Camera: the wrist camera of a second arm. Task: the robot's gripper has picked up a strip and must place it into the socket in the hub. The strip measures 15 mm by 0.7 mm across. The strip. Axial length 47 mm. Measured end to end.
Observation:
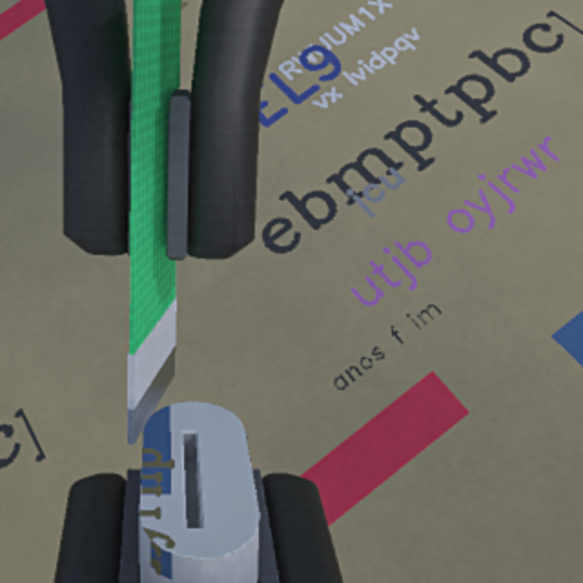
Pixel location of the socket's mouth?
(191, 474)
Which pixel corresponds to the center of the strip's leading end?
(152, 406)
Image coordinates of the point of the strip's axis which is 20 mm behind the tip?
(155, 237)
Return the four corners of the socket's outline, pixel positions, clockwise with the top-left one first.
(183, 431), (195, 431), (201, 526), (186, 526)
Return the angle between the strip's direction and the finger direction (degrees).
0
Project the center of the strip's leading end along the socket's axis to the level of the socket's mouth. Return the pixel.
(153, 464)
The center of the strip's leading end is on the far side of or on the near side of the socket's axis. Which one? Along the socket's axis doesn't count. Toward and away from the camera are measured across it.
far side
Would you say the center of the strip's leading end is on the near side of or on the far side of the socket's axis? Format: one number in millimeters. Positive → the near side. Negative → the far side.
-1.7
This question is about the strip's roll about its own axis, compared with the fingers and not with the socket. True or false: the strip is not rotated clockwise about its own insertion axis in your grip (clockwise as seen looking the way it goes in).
False
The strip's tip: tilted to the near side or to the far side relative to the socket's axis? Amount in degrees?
2° to the near side
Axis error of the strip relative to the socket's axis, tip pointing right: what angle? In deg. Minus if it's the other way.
-1
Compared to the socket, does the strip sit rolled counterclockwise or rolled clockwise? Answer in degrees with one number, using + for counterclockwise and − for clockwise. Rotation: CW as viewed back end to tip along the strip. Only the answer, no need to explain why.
-17
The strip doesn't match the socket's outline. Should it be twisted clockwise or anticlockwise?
anticlockwise
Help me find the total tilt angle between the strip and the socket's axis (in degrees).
2
